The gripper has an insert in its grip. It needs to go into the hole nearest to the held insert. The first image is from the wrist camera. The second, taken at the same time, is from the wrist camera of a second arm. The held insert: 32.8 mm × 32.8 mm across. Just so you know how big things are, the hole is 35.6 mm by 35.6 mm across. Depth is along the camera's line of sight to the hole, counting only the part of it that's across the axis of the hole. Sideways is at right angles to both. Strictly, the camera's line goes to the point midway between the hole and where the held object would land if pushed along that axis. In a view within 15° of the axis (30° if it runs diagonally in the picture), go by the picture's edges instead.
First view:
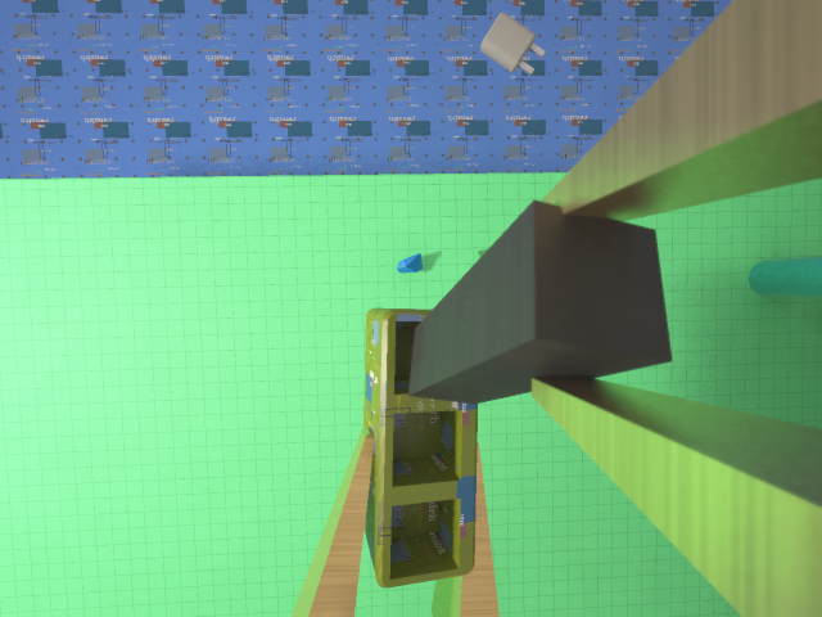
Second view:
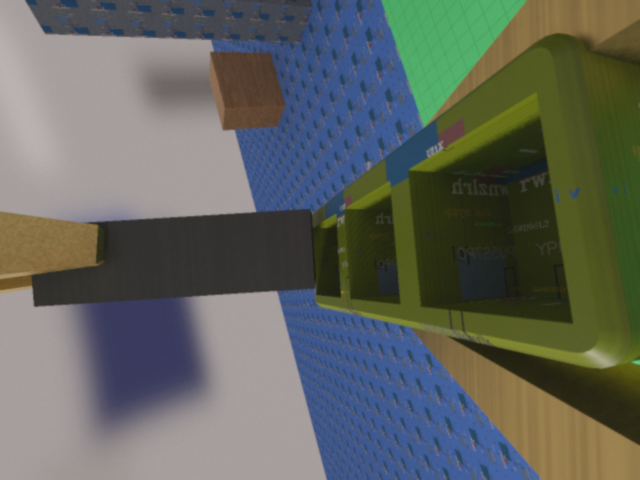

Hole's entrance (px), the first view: (430, 357)
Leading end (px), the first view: (444, 365)
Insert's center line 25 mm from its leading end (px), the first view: (462, 355)
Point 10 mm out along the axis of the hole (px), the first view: (436, 360)
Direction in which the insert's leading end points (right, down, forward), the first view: [-0.24, 0.32, 0.92]
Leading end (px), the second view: (313, 246)
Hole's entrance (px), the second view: (325, 258)
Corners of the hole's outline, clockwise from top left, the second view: (312, 227), (336, 213), (341, 297), (316, 295)
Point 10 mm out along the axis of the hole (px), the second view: (304, 258)
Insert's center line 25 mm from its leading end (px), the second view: (258, 249)
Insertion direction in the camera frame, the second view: [0.95, -0.01, 0.32]
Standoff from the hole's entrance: 6.6 mm
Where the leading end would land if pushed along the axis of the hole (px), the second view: (326, 246)
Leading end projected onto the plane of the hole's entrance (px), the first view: (440, 363)
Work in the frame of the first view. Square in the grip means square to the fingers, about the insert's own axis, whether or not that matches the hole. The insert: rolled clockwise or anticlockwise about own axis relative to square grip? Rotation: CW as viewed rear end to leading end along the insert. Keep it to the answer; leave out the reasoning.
Clockwise
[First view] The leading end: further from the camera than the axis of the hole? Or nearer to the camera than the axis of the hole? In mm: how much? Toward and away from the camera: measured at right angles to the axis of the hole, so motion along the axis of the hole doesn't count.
6.2 mm further
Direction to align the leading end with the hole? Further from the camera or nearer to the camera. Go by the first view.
Nearer
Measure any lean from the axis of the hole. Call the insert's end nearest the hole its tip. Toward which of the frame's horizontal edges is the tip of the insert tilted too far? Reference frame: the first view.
Toward the bottom edge
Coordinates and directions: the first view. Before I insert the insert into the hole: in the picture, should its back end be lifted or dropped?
Dropped
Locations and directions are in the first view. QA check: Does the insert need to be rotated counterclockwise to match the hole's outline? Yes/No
Yes
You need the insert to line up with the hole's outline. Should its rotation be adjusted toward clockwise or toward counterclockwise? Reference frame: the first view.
It should be adjusted toward counterclockwise.
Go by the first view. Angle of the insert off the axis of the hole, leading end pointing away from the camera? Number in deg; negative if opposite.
8
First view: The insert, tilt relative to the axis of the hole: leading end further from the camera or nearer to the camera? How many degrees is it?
8° further
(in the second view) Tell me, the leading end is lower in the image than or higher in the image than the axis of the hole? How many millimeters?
5.6 mm higher
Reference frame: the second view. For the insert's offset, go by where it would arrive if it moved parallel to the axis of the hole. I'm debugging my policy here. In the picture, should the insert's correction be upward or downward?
Downward
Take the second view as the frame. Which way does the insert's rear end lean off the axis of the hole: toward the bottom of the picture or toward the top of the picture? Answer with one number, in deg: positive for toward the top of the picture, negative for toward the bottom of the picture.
-2
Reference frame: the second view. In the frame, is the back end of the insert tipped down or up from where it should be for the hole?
down
